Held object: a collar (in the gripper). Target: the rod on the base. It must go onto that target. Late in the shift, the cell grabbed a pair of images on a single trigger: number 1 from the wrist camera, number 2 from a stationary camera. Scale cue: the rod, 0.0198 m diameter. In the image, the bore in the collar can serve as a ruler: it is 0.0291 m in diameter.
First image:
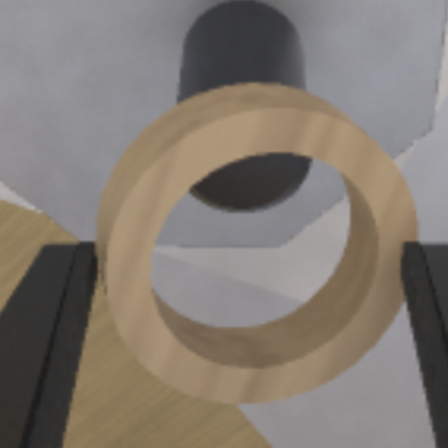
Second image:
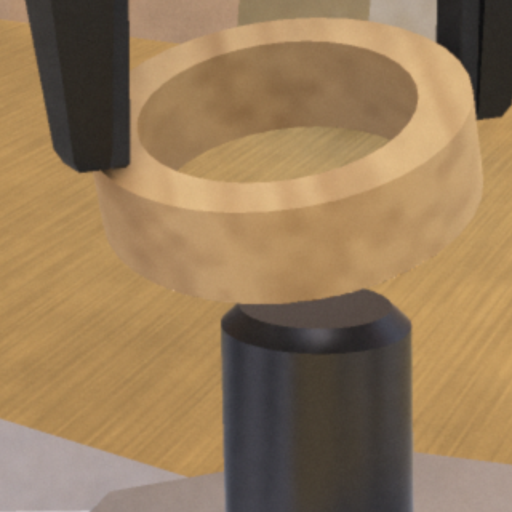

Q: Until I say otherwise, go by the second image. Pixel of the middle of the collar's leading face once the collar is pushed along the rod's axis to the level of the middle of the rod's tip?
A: (291, 295)
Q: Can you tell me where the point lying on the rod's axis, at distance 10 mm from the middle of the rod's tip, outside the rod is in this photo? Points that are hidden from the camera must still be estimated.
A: (313, 212)
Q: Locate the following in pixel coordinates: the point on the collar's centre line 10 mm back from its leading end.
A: (276, 115)
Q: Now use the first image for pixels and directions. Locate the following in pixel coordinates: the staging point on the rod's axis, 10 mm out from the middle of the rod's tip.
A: (241, 202)
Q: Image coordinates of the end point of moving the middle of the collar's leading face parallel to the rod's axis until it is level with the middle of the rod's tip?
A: (246, 185)
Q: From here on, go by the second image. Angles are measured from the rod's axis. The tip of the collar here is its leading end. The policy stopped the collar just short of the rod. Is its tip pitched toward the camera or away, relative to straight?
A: Its tip is pitched away from the camera.
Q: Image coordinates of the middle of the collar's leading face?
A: (289, 197)
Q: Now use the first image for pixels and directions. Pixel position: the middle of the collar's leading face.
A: (246, 230)
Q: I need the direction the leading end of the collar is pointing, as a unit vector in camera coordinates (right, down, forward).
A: [-0.24, -0.42, 0.88]
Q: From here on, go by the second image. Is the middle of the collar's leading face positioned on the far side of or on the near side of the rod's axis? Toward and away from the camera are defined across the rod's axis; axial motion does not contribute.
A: Far side
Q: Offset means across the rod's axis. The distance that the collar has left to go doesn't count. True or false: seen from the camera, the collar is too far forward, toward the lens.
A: False
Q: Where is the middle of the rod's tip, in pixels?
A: (315, 304)
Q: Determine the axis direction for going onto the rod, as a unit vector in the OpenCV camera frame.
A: [0.05, 0.99, 0.16]
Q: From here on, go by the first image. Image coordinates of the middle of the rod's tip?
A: (241, 162)
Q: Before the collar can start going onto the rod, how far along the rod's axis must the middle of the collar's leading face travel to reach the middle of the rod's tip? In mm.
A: 10.9 mm
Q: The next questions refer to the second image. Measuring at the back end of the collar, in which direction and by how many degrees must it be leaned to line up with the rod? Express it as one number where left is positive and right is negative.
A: -7°
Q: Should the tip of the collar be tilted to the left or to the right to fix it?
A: The tip should be tilted to the left.
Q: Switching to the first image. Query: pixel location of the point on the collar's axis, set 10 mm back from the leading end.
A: (265, 262)
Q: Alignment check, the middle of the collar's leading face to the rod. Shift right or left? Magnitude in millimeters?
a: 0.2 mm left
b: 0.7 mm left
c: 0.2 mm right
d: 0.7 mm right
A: b
